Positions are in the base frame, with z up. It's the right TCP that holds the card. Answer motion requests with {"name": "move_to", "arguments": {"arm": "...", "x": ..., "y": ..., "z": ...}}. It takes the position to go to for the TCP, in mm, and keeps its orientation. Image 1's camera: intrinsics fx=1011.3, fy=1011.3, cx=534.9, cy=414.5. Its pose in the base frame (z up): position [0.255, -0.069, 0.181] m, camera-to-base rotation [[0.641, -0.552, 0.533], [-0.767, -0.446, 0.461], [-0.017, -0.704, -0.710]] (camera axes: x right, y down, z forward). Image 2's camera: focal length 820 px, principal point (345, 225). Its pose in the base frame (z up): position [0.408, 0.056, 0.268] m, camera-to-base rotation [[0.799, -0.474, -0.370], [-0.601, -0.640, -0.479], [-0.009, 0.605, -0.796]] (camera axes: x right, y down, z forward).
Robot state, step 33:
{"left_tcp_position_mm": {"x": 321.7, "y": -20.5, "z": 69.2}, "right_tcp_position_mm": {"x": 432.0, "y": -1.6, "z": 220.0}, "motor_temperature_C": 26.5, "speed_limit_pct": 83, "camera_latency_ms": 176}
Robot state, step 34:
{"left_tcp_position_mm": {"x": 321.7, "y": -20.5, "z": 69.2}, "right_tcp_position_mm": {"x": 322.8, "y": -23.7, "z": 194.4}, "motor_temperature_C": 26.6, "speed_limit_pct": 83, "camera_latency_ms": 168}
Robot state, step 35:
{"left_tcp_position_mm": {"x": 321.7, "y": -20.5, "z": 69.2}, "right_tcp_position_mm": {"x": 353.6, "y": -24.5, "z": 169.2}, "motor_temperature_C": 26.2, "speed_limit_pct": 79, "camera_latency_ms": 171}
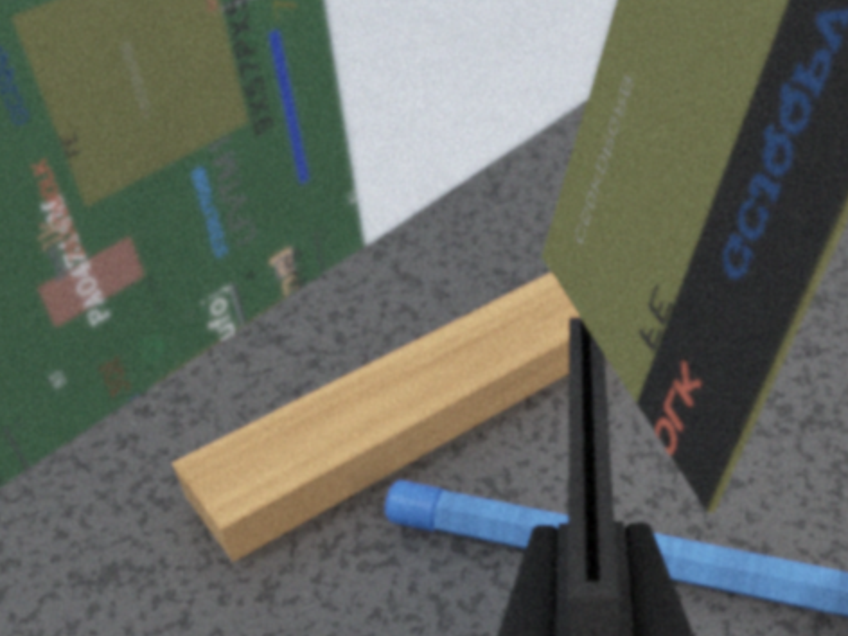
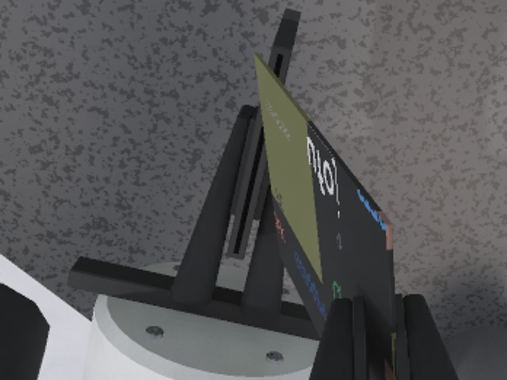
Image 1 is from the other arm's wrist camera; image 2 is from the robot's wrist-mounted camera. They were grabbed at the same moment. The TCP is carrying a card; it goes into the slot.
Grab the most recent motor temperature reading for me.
26.2 C

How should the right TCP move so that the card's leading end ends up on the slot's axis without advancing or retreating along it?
{"name": "move_to", "arguments": {"arm": "right", "x": 349.5, "y": -23.9, "z": 169.7}}

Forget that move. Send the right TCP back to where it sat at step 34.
{"name": "move_to", "arguments": {"arm": "right", "x": 322.8, "y": -23.7, "z": 194.4}}
